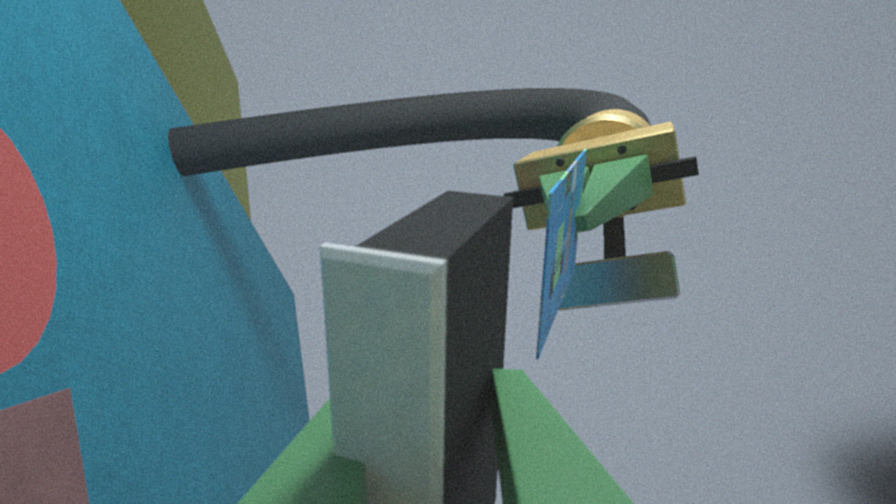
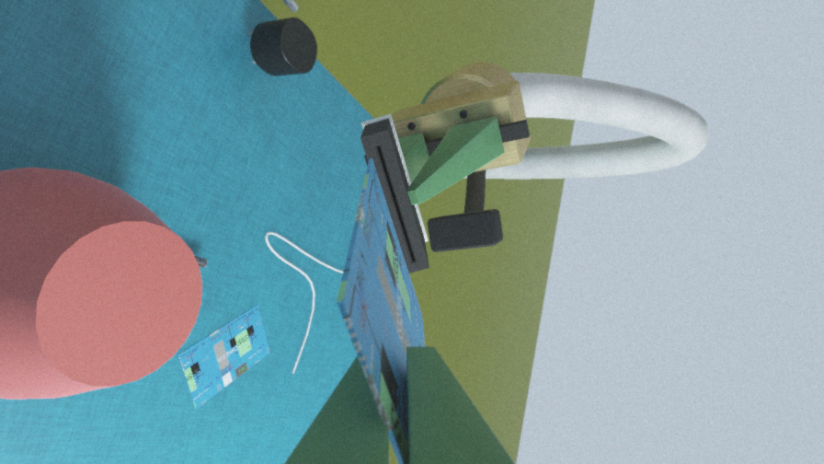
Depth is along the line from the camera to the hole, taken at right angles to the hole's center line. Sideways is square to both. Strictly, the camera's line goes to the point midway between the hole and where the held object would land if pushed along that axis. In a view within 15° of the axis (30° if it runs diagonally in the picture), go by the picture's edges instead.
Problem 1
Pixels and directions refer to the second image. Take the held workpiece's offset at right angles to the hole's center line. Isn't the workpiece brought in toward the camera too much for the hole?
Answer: Yes
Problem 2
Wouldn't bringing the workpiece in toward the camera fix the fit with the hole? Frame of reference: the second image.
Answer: No
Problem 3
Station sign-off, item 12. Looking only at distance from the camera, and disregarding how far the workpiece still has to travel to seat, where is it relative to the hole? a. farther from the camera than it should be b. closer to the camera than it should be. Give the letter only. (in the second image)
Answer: b
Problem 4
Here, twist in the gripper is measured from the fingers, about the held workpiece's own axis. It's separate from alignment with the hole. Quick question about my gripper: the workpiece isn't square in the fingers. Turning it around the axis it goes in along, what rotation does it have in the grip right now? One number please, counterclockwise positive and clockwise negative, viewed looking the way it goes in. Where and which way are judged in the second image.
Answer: 16°
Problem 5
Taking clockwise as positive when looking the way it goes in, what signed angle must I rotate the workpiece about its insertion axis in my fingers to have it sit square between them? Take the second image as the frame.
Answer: 16°
